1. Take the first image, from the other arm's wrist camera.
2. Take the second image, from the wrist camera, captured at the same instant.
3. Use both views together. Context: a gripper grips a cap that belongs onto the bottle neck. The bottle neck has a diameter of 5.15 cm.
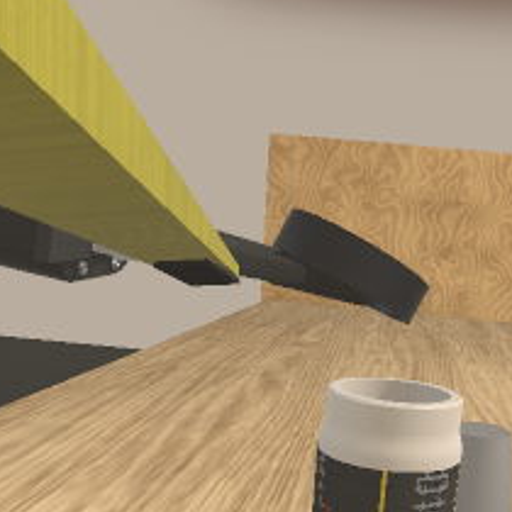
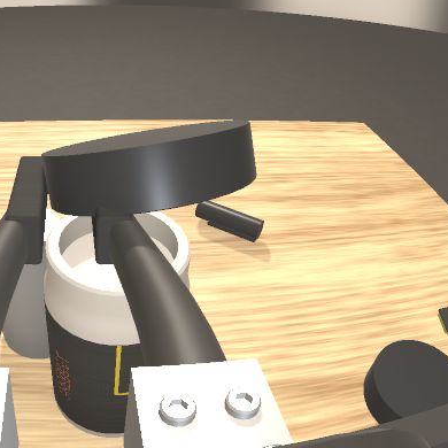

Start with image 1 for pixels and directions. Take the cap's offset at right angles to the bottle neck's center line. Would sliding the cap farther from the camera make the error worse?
No
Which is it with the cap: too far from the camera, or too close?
Too close to the camera, 5.9 mm.
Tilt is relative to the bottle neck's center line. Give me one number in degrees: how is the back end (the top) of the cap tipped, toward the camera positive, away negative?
-9°
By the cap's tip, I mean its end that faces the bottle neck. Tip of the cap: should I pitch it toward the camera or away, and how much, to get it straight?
Away, 9°
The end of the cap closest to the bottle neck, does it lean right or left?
It leans left.
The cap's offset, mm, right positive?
-23.4 mm
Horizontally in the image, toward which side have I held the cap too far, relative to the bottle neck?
The left.
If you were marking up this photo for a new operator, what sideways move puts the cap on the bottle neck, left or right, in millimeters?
Right, 23.4 mm
